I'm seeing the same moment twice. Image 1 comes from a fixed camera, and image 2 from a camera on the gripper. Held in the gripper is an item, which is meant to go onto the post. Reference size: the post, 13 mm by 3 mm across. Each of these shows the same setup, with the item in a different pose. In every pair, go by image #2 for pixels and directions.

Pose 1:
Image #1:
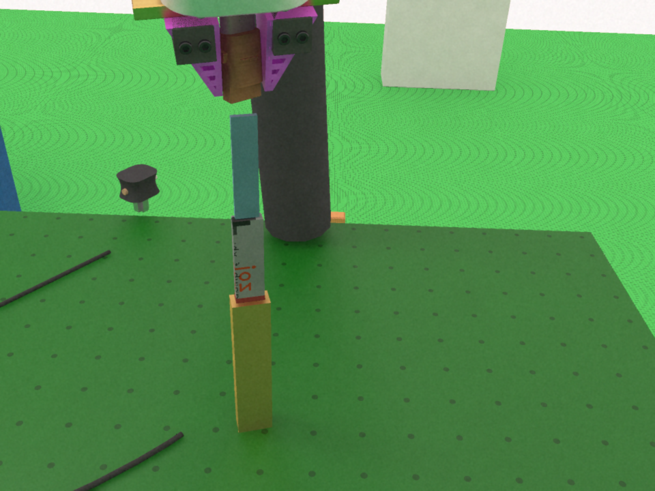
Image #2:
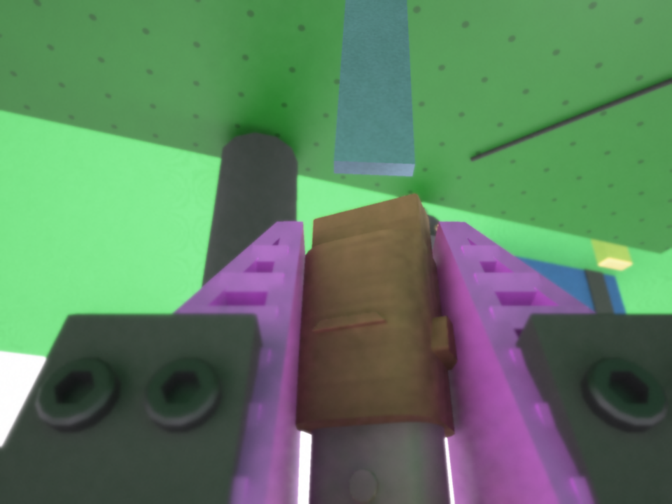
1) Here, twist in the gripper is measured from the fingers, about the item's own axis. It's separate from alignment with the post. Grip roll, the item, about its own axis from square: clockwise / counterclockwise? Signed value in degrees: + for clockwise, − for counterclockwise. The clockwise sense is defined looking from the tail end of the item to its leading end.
-24
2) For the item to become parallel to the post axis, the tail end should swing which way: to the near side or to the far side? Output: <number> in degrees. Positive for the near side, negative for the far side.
0
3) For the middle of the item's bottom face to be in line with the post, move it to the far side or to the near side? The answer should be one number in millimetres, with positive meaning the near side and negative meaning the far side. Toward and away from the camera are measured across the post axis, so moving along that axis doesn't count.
3.3
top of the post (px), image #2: (373, 168)
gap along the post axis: 7.4 mm

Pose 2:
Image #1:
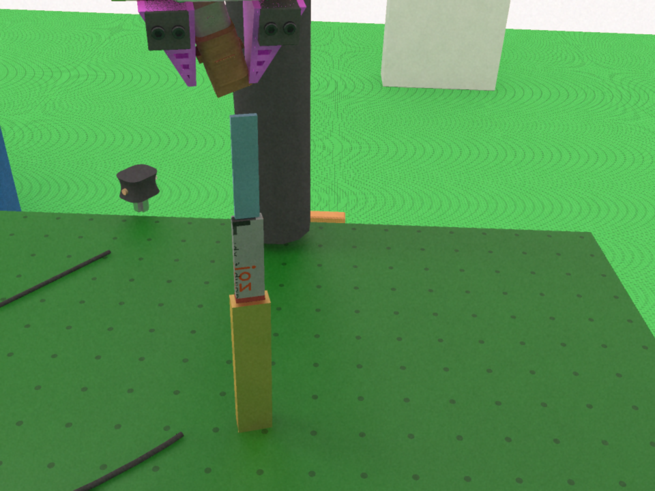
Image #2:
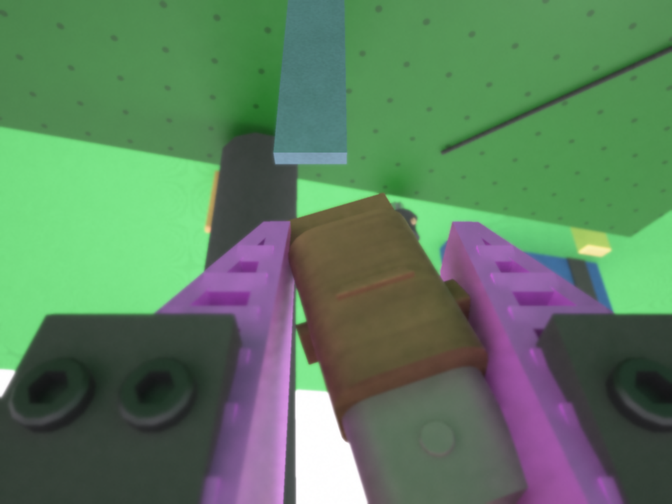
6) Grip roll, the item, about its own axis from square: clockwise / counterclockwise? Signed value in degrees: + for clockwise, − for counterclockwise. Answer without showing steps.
-8
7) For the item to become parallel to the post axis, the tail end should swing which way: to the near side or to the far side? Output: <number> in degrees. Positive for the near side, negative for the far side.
-16
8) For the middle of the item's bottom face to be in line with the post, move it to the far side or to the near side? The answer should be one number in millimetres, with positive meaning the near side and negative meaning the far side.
-0.3
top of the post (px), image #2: (310, 158)
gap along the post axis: 14.1 mm

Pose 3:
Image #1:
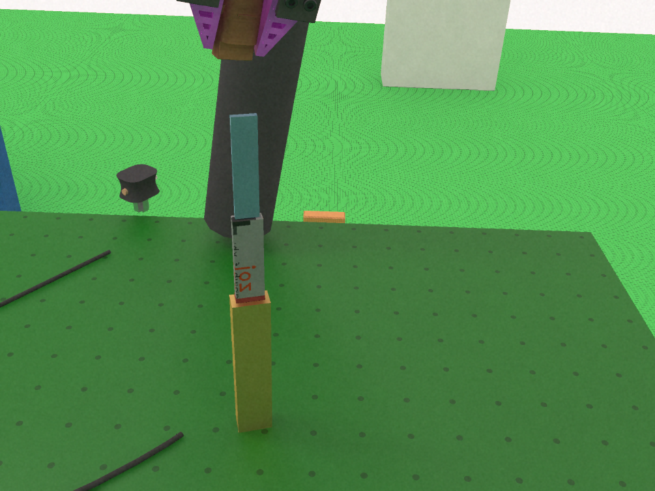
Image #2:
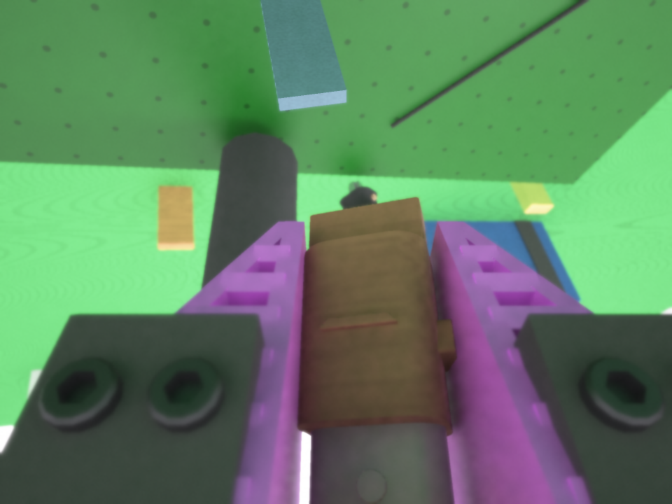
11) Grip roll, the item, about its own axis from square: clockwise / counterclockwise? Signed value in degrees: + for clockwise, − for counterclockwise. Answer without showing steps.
-16
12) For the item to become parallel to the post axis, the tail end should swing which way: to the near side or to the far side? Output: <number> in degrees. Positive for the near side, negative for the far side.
-2
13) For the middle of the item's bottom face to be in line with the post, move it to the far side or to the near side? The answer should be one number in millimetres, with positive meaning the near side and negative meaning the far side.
1.2
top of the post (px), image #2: (312, 100)
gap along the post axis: 28.2 mm

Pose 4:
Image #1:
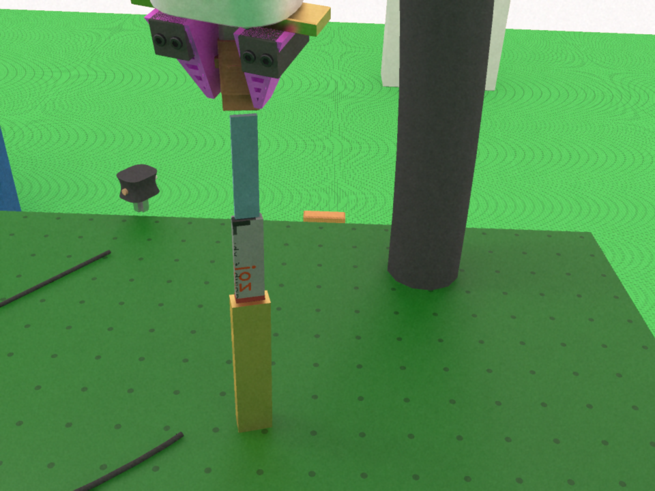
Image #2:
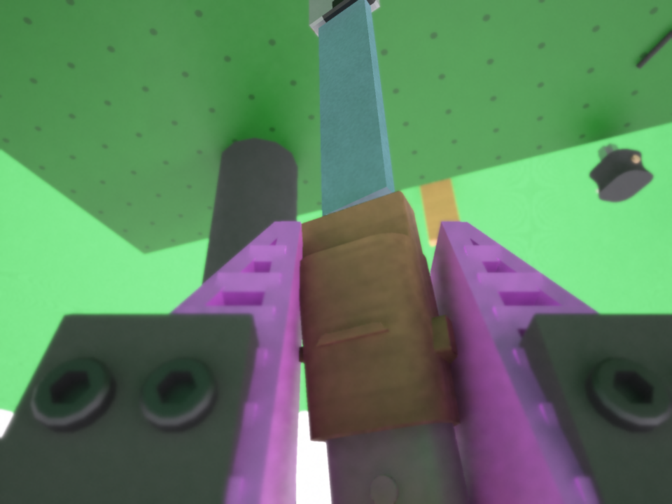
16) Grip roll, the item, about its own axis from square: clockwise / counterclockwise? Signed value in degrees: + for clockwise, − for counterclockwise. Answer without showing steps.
-25
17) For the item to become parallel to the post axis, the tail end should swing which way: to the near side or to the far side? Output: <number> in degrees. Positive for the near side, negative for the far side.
6
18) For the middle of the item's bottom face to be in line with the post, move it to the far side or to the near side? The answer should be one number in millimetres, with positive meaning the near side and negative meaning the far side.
-3.0
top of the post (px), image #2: (357, 206)
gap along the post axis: 4.5 mm

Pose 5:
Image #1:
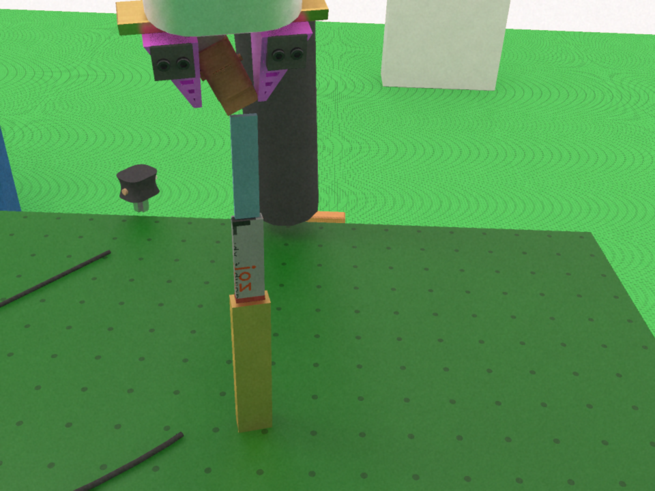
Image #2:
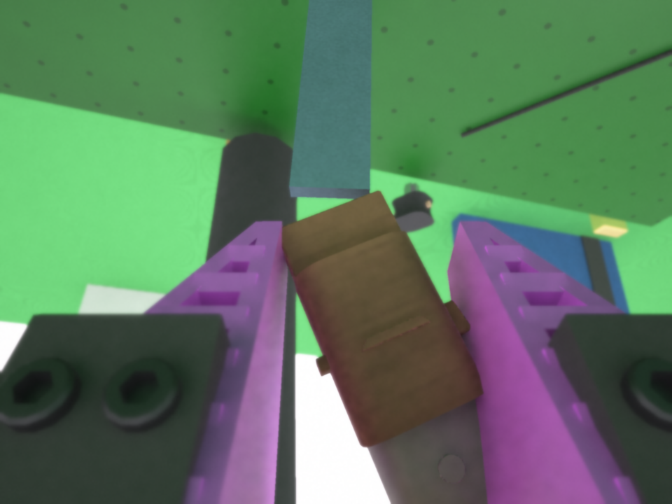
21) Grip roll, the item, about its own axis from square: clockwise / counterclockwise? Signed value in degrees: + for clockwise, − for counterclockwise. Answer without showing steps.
1
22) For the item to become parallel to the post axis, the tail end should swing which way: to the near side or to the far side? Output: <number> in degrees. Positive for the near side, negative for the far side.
6
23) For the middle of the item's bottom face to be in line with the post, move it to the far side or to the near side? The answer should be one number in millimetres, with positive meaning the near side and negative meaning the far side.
-0.1
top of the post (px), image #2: (329, 193)
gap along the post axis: 4.8 mm
